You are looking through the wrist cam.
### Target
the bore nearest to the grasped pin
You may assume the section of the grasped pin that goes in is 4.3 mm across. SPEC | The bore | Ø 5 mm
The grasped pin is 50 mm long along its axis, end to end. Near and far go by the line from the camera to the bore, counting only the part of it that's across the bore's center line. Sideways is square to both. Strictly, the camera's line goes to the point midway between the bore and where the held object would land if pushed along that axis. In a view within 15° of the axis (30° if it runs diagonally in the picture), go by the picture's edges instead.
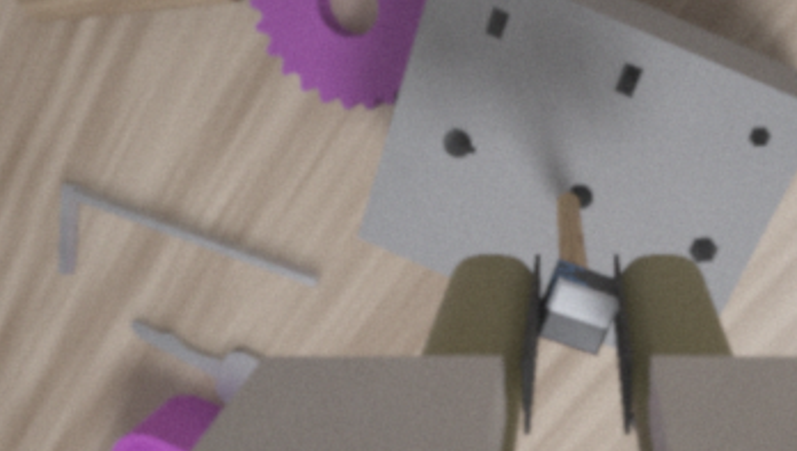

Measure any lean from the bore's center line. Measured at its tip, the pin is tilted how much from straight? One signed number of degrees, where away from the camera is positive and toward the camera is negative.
+6°
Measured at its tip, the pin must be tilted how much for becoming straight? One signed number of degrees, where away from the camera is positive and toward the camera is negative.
-6°
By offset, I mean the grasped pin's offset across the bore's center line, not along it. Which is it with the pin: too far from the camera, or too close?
Too far from the camera, 1.8 mm.
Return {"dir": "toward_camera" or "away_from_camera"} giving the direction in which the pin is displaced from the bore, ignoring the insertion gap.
{"dir": "away_from_camera"}
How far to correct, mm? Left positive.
-1.4 mm
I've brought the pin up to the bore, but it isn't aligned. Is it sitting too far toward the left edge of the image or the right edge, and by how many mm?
The left edge, 1.4 mm
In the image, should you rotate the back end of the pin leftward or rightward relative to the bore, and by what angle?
Leftward, 10°
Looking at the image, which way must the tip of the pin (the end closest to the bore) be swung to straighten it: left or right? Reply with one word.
right
